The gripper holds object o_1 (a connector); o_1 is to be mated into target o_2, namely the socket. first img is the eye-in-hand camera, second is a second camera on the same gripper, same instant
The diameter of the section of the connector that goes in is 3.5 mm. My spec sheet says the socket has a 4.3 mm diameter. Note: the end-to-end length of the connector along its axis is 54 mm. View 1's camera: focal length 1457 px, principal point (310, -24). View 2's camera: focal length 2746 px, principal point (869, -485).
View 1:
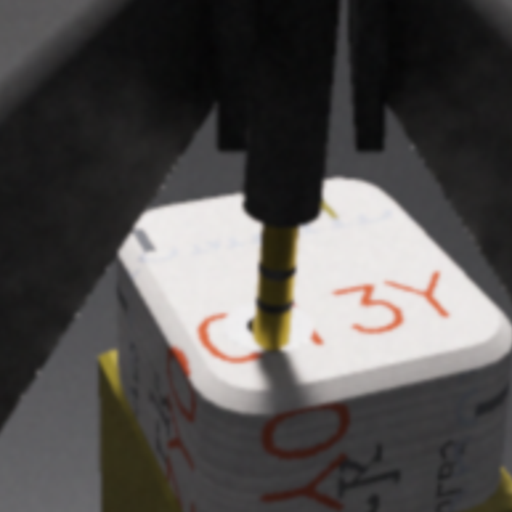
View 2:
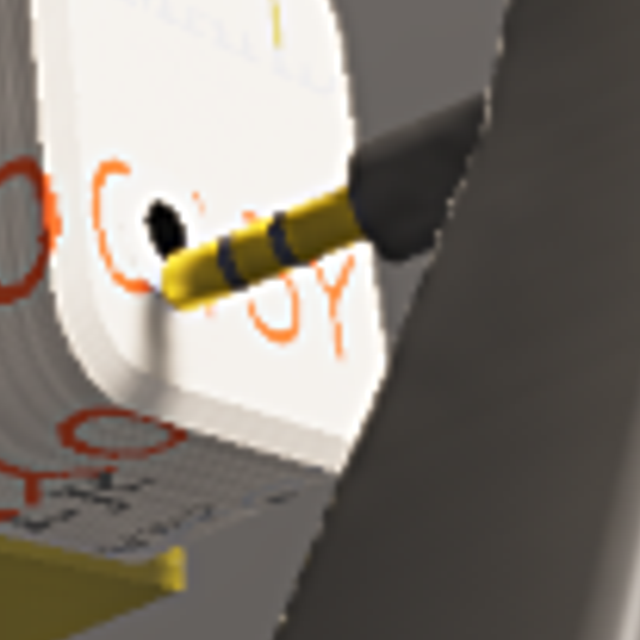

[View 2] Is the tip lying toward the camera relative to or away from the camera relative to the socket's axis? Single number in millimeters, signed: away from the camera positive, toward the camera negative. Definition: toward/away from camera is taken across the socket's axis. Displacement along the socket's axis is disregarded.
-3.2
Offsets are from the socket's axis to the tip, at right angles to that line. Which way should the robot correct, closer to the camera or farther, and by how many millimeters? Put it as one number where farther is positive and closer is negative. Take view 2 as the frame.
+3.2 mm
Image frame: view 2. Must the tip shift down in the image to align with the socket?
No
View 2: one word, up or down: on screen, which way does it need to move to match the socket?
up
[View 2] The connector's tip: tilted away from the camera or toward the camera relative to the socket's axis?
Toward
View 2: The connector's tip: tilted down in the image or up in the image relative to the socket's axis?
Up
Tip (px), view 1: (271, 343)
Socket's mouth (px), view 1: (268, 326)
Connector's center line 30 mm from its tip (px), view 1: (295, 40)
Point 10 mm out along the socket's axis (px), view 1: (271, 233)
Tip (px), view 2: (173, 288)
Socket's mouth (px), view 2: (166, 233)
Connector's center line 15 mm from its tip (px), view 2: (395, 196)
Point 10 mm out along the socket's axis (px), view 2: (306, 169)
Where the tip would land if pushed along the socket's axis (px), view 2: (158, 294)
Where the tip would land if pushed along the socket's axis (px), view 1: (270, 353)
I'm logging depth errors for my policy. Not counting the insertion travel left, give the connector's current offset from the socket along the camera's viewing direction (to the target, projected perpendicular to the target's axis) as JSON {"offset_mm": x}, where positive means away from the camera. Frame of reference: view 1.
{"offset_mm": -4.4}
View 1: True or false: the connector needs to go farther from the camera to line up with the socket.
True
